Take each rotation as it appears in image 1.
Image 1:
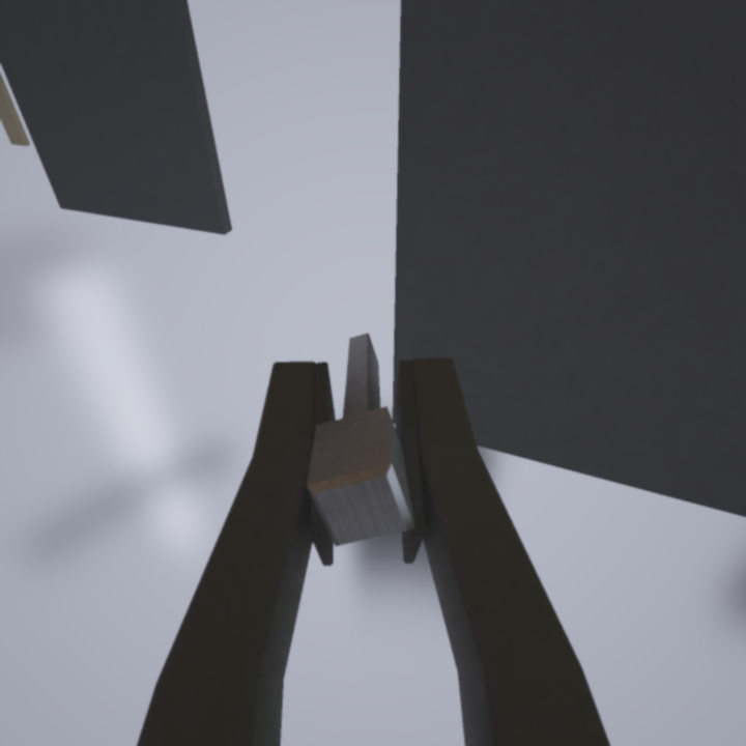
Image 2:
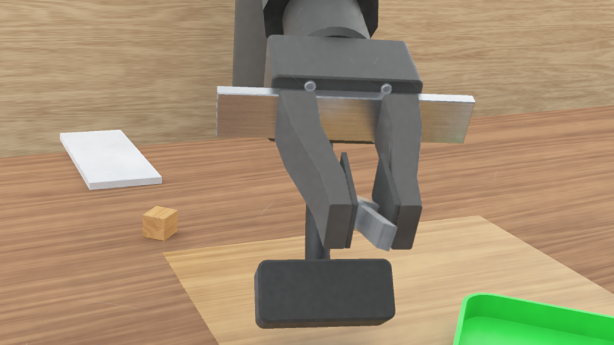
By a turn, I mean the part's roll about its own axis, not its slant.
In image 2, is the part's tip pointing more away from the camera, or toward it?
Toward
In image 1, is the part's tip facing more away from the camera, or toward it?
Away
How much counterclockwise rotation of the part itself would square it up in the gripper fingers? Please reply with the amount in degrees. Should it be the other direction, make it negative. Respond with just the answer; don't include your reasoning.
-16
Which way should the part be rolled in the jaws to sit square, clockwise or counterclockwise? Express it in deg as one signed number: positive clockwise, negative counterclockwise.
+16
